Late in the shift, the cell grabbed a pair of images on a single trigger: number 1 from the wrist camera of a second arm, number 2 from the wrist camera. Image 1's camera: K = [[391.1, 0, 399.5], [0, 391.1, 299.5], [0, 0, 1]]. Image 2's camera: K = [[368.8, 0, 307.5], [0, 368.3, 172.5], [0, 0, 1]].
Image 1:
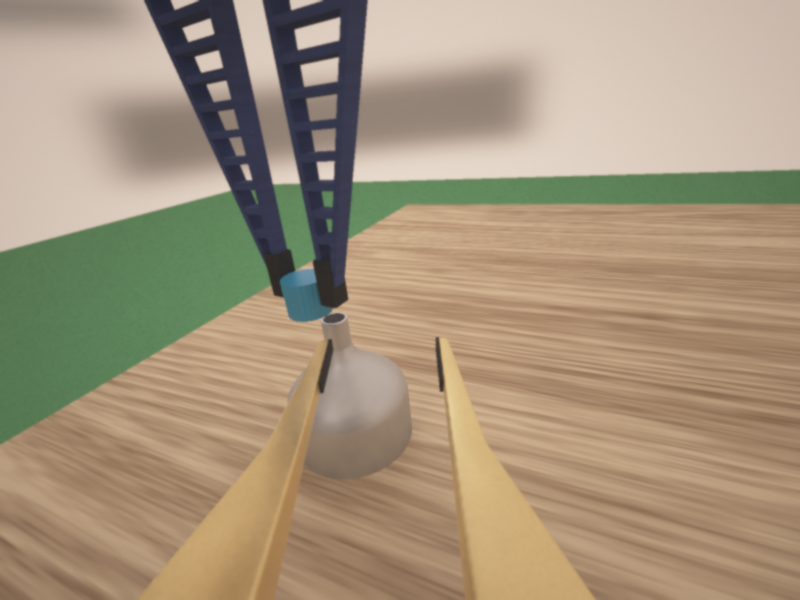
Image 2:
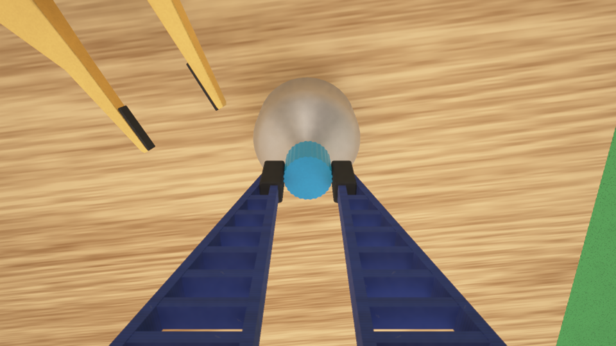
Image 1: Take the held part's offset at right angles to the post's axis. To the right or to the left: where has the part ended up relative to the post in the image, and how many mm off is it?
To the left, 9 mm
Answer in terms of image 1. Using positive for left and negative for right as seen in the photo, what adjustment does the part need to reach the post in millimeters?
-9 mm
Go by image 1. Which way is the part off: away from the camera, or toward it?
toward
